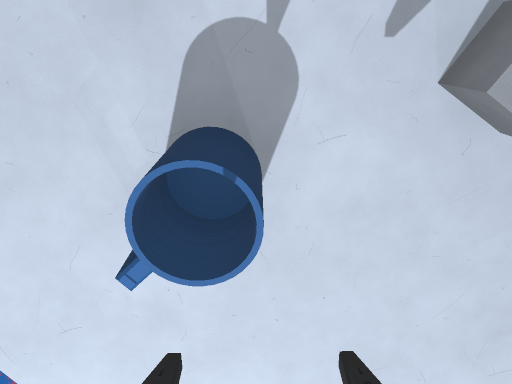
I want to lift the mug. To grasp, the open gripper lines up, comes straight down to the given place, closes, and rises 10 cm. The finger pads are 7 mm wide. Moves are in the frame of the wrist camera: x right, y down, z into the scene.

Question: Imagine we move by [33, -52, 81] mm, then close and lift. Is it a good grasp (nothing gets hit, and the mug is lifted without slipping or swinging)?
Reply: No
